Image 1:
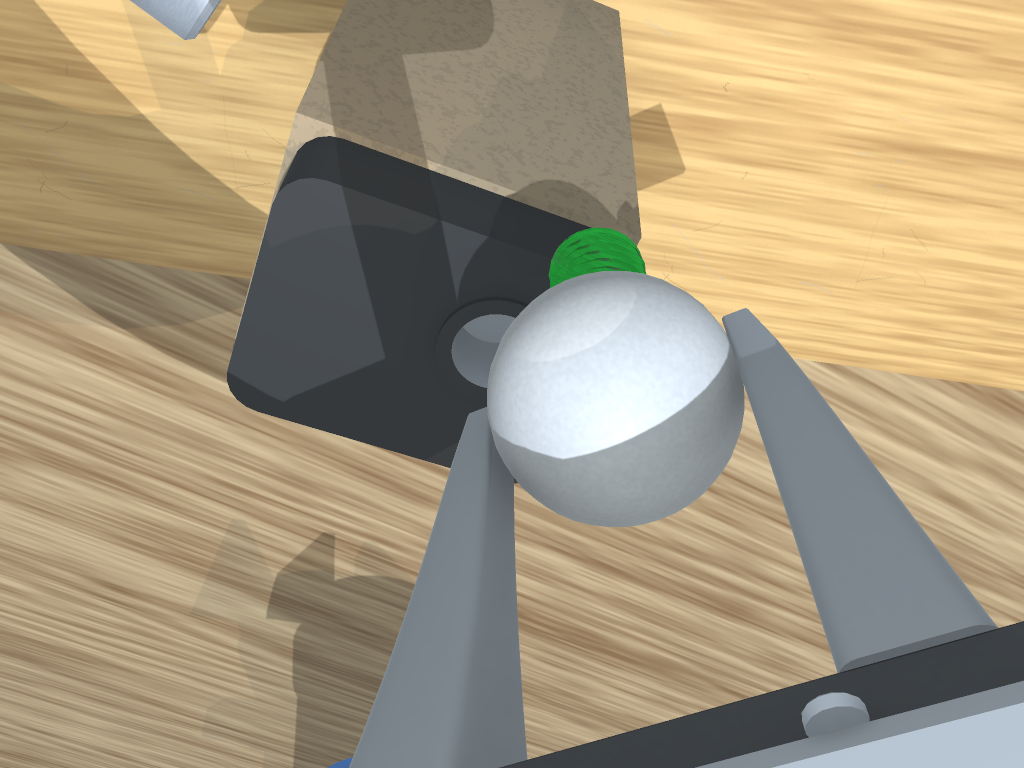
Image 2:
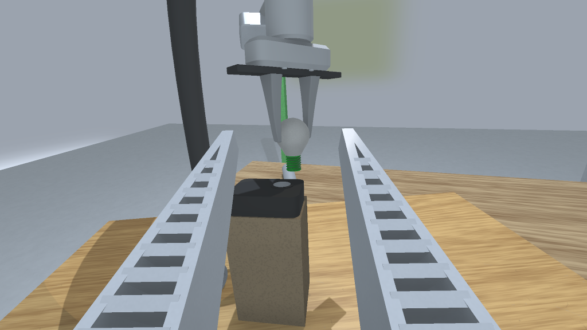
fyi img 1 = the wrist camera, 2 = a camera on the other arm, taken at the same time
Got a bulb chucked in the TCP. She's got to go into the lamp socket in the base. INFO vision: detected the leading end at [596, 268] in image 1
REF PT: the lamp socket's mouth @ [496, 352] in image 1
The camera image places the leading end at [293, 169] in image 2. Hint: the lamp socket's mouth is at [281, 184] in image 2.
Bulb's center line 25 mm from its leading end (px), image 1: [606, 346]

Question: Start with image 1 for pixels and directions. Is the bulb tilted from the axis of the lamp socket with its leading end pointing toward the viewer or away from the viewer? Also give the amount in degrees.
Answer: 0.2 deg toward

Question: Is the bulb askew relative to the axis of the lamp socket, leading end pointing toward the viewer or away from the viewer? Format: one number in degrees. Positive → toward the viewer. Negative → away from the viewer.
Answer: 0.2
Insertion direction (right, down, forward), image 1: [0.00, -0.57, 0.82]

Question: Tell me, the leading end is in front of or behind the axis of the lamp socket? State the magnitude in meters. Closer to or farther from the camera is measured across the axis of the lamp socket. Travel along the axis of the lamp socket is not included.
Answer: 0.0219 m in front

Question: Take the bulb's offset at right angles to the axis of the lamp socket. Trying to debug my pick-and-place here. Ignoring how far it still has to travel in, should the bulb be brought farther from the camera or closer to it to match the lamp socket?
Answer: Farther

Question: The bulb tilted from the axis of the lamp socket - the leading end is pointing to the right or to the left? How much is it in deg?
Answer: 0.4 deg right
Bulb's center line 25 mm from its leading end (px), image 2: [293, 147]
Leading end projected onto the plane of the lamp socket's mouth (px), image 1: [593, 247]
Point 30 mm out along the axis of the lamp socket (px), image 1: [494, 450]
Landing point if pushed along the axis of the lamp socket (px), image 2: [294, 176]
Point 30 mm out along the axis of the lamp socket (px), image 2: [280, 155]
